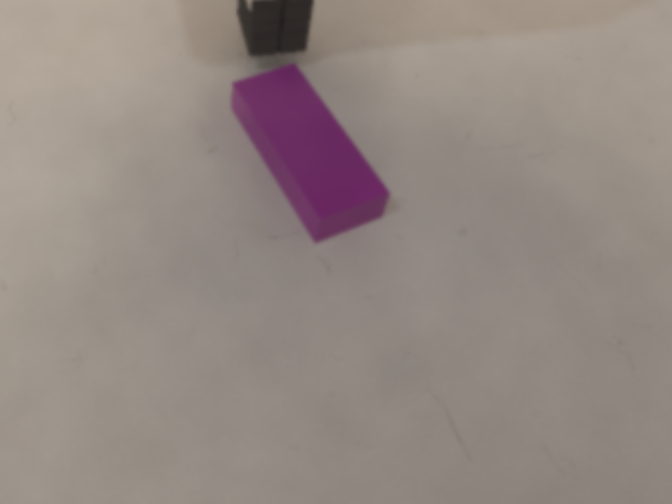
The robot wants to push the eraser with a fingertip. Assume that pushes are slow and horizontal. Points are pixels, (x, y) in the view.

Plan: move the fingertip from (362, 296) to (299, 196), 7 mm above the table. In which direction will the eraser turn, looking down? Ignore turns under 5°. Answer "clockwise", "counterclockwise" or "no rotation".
clockwise
